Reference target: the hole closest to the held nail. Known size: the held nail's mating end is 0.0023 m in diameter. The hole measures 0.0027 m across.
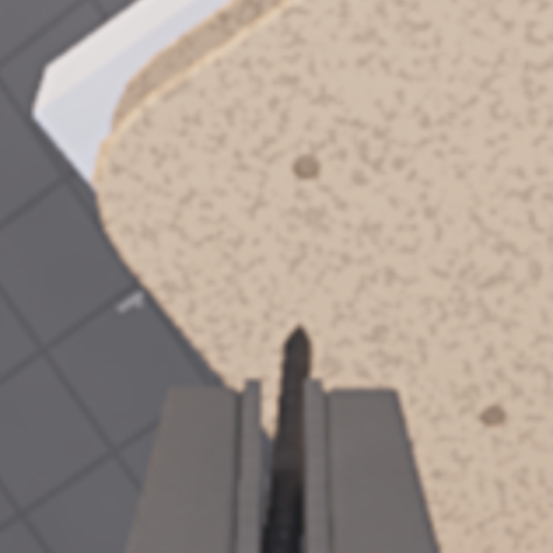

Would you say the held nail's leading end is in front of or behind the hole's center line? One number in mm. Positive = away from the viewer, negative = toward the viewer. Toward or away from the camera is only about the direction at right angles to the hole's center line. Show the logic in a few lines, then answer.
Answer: Leading end at (299, 324), hole at (306, 167)
Gap along the axis ≈ 38.8 mm
Pushed straight in, it lands at (296, 129)
Its miss has a component of 38.6 px toward the viewer
Scale that way ≈ 10.37 px/mm
Offset = 38.6 / 10.37 = 3.7 mm
Answer: -3.7
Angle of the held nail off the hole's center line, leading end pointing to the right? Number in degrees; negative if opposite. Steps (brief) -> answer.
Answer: Leading end at (299, 324)
20 mm back along its center line: (288, 467)
If it were straight, that would be at (302, 467)
The difference has a component of 13.7 px to the left
At about 15.62 px/mm, that's 13.7 / 15.62 = 0.9 mm
Its tail end leans asin(0.9 / 20) = 3° that way, so its leading end points to the right
Answer: +3
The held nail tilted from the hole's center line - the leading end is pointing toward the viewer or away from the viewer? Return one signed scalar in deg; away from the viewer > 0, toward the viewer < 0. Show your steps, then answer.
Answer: If it were straight, the held nail would be seen about 27° from end-on
It's seen about 27° from end-on
Its tail end leans 27 - 27 = 0°
Answer: 0
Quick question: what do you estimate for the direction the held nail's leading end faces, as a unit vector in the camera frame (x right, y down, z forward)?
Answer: [0.04, -0.53, 0.84]
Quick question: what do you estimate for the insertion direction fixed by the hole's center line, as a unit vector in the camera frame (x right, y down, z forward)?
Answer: [0.00, -0.53, 0.84]
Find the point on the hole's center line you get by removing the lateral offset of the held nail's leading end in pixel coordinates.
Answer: (311, 369)
